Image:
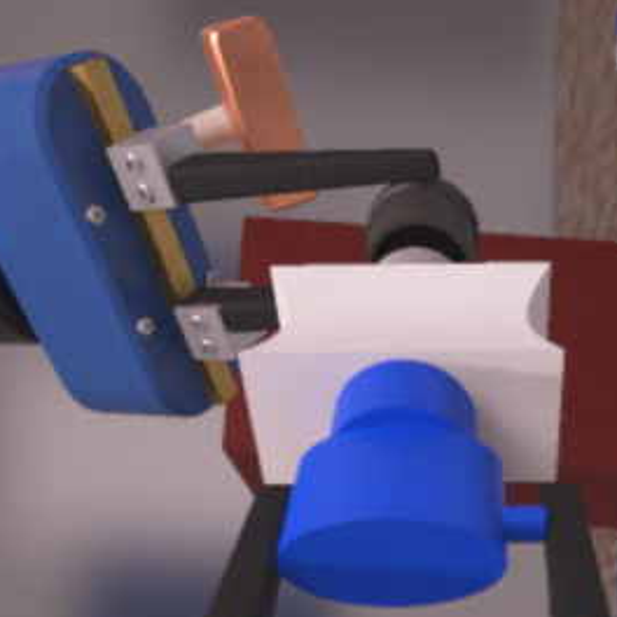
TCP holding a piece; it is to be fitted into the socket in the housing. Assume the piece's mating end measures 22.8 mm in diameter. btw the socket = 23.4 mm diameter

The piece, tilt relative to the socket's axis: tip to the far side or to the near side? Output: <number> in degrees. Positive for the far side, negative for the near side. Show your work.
Tip at (417, 292)
50 mm back along its center line: (405, 415)
If it were straight, that would be at (405, 415)
The difference has a component of 0.0 px to the near side
At about 4.34 px/mm, that's 0.0 / 4.34 = 0.0 mm
Its tail end leans asin(0.0 / 50) = 0° that way
Final answer: 0
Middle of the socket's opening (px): (419, 271)
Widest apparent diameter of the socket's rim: 97 px
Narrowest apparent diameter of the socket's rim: 89 px
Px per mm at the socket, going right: 4.2
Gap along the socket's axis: 10.2 mm
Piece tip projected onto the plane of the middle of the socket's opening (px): (419, 272)
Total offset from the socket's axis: 0.3 mm
